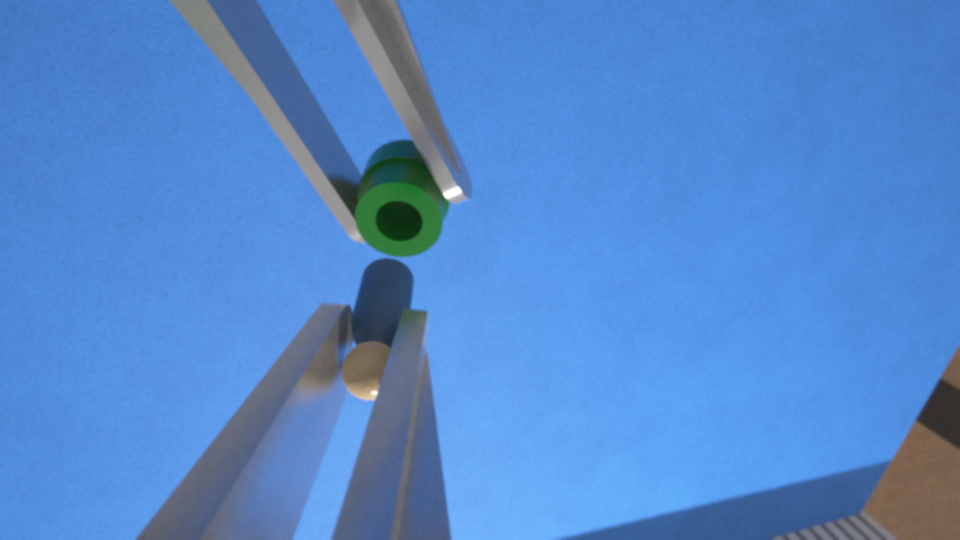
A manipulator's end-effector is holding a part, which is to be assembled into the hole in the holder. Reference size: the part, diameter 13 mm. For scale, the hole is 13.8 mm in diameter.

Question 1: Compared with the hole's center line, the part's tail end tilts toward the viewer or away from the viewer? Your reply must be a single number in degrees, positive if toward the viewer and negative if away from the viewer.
6
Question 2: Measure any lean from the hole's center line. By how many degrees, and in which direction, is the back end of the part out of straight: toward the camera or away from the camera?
6°, toward the camera
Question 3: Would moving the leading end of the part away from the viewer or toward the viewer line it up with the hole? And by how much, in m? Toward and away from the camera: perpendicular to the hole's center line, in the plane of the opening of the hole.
Toward, 0.0011 m
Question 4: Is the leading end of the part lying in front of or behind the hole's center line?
Behind
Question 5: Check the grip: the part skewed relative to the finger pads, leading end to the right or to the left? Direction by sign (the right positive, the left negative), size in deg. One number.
-2
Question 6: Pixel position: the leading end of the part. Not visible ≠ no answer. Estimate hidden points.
(388, 279)
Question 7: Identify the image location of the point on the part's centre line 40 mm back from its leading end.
(367, 388)
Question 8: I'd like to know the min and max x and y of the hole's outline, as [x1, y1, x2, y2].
[375, 200, 422, 241]
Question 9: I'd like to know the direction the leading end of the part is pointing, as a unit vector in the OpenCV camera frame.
[-0.04, -0.51, 0.86]
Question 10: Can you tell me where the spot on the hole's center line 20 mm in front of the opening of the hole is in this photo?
(390, 261)
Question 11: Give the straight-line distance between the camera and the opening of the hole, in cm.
16.5 cm
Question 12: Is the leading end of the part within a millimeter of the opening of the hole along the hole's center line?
No
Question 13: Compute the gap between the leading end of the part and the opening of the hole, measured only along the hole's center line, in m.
0.0260 m
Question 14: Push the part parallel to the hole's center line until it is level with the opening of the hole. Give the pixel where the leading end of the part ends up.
(399, 224)
